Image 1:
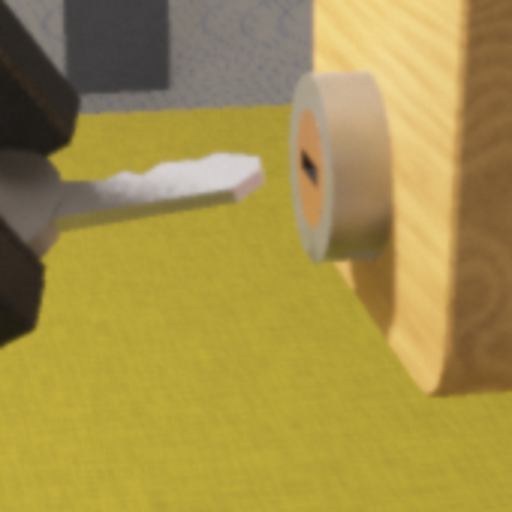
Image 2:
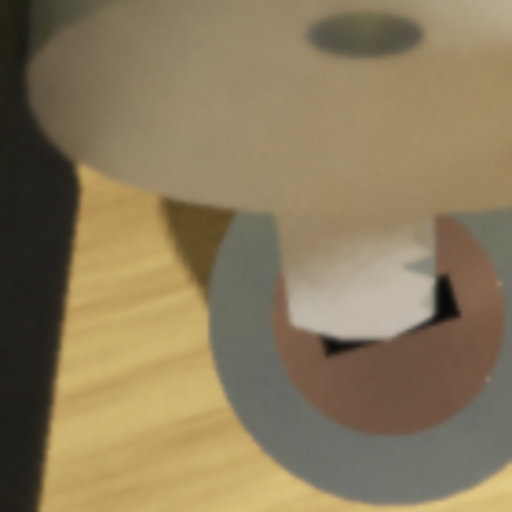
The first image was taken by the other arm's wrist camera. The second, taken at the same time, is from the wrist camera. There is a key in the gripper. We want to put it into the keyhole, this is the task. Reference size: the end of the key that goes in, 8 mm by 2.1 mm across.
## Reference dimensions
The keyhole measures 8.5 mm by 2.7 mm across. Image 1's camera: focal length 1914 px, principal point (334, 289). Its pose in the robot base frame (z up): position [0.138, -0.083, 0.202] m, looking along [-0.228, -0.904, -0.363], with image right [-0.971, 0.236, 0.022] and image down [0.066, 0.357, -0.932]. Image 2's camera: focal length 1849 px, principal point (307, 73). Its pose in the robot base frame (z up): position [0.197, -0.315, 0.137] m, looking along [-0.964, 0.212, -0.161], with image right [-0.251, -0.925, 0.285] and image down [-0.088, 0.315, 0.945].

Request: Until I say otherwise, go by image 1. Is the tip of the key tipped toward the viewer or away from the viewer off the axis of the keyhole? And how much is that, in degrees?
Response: Toward, 20°
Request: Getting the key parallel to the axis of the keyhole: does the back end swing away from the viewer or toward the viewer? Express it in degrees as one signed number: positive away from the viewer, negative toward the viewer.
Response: -20
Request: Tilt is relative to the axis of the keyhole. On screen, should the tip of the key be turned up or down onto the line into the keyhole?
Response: down
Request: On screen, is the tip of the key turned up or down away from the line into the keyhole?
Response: up
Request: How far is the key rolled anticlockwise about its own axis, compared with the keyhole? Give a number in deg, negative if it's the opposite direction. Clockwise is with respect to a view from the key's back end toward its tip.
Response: -15
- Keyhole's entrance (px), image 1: (310, 168)
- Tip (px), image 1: (261, 170)
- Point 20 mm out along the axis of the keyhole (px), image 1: (140, 177)
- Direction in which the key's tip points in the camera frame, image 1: [0.98, -0.16, -0.13]
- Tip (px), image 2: (365, 320)
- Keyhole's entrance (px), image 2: (386, 315)
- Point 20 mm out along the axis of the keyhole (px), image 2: (300, 331)
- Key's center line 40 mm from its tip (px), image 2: (364, 36)
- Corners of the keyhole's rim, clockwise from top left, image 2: (313, 314), (448, 272), (461, 316), (326, 358)
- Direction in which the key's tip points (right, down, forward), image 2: [0.03, 0.38, 0.93]
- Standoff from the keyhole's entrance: 5.8 mm
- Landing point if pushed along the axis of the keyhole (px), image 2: (387, 316)
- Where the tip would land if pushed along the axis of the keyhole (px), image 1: (310, 168)
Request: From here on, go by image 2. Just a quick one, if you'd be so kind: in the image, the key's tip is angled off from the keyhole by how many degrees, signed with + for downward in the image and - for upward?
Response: +17°
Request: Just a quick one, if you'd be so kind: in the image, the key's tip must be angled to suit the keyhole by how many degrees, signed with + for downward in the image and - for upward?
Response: -17°
